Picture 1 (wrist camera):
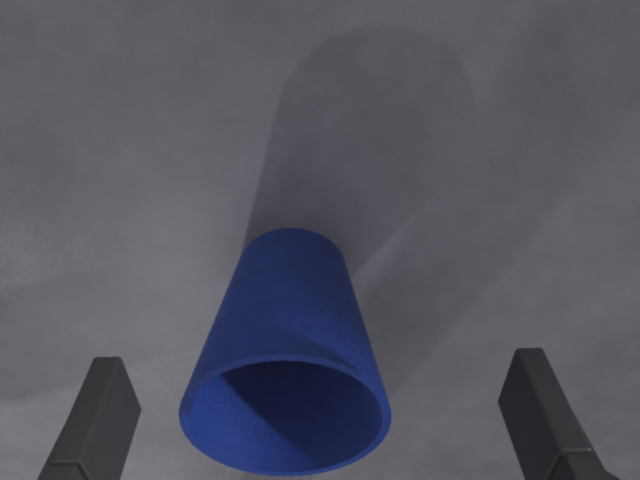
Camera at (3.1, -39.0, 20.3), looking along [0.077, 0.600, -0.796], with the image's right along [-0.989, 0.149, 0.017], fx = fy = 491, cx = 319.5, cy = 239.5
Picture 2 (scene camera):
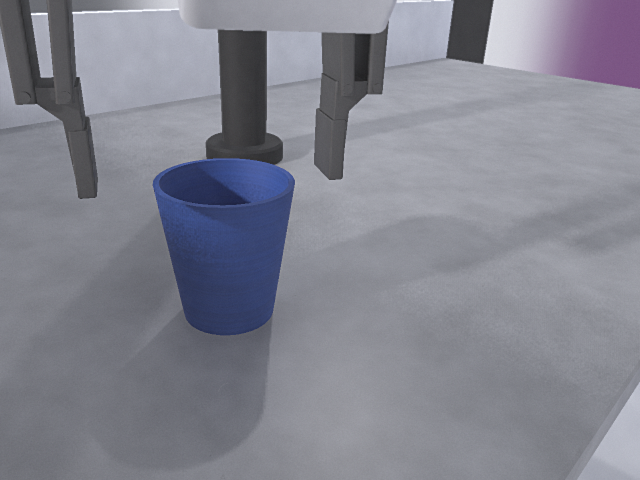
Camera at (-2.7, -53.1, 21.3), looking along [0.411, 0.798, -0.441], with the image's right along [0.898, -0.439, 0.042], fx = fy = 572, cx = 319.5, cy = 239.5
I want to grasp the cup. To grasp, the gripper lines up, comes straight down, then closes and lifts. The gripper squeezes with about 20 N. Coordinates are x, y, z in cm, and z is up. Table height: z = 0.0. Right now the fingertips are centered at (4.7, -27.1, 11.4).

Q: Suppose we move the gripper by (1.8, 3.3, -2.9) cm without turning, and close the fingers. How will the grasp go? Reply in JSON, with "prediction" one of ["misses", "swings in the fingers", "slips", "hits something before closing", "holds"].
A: {"prediction": "holds"}
